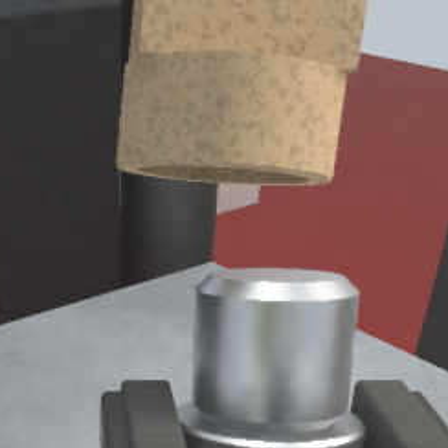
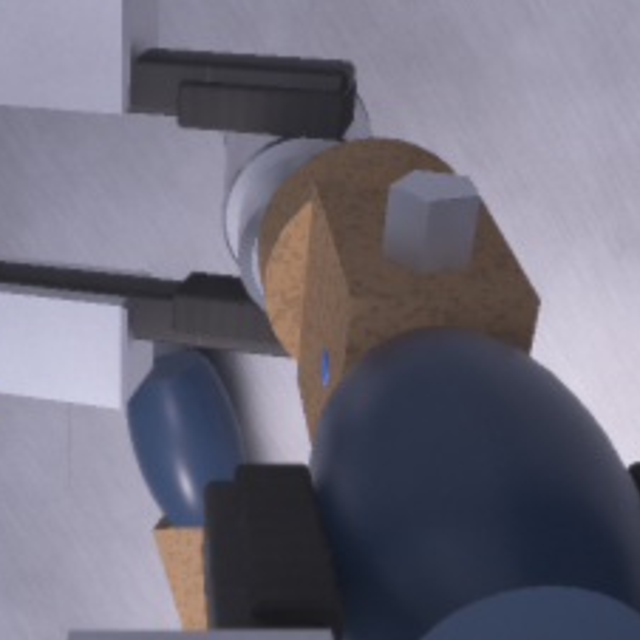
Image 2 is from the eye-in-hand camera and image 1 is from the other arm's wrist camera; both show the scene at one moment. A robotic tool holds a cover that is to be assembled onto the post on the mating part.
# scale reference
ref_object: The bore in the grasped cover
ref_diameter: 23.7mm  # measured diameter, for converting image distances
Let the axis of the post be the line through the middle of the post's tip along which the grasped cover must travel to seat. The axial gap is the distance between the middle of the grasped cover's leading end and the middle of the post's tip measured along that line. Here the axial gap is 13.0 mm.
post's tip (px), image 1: [276, 275]
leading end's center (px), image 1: [221, 175]
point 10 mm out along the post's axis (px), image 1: [282, 199]
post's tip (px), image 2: [313, 260]
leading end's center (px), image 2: [365, 243]
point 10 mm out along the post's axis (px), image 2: [316, 284]
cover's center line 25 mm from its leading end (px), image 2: [395, 325]
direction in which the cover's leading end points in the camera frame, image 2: [0.01, -0.56, 0.83]
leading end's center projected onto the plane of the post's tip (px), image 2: [358, 214]
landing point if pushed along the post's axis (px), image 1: [216, 270]
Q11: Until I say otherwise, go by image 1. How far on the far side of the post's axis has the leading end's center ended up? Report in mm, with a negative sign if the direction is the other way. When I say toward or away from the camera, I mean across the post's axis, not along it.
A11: +4.4
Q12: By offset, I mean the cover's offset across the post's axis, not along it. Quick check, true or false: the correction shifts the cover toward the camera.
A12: True
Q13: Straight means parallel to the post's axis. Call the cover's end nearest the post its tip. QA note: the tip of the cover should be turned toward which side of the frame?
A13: Right
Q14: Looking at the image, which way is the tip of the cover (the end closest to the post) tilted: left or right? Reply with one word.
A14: left
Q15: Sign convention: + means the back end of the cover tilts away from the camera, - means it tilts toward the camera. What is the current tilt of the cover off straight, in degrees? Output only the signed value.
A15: +5
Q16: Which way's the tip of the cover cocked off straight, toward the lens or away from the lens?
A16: Toward
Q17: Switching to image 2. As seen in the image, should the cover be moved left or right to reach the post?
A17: Left
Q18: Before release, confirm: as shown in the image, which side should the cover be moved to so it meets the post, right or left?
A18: Left
